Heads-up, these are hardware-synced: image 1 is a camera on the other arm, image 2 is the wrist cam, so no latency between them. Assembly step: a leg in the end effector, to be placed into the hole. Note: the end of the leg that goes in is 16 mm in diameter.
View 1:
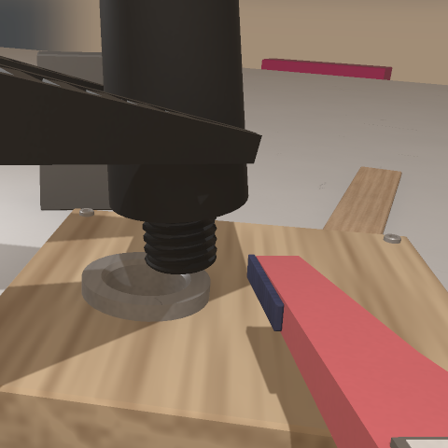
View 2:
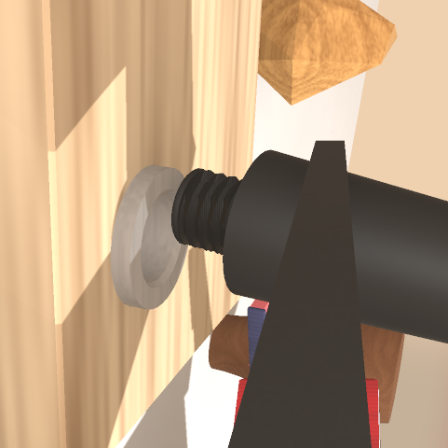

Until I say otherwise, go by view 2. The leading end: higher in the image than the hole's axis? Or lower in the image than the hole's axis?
Higher
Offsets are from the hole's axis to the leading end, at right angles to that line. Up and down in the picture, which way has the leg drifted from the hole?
Up
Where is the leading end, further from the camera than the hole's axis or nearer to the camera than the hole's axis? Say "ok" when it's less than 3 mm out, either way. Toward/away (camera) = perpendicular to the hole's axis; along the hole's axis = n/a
Further
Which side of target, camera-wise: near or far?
Far.
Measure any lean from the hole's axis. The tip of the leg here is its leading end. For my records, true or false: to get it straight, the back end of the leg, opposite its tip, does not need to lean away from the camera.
False
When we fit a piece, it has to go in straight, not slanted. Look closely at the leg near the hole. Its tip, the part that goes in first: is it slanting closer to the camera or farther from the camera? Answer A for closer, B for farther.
B
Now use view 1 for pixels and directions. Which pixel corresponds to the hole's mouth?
[146, 276]
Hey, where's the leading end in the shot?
[180, 259]
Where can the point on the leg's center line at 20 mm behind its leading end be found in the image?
[176, 171]
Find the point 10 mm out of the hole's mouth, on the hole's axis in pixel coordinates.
[148, 232]
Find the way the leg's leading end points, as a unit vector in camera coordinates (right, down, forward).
[0.08, 0.91, 0.41]
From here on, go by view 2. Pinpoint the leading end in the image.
[190, 205]
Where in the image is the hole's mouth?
[163, 238]
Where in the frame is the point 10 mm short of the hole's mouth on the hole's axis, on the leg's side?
[213, 247]
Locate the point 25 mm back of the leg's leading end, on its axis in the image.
[307, 236]
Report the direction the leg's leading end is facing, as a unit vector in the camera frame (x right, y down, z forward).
[-0.95, -0.25, 0.20]
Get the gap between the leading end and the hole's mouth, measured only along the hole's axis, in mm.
2.4
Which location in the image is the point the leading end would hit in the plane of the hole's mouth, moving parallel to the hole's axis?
[178, 203]
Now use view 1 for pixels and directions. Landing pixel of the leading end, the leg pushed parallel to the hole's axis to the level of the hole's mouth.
[180, 269]
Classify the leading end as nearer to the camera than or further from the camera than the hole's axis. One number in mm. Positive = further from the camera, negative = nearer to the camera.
4.5
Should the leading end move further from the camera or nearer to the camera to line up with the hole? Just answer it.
Nearer
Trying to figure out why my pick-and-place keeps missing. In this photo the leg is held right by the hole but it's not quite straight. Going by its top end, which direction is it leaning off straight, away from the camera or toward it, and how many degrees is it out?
Toward the camera, 3°
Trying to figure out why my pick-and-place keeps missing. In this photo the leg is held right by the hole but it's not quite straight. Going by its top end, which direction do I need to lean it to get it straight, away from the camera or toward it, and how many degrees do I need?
Away from the camera, 3°
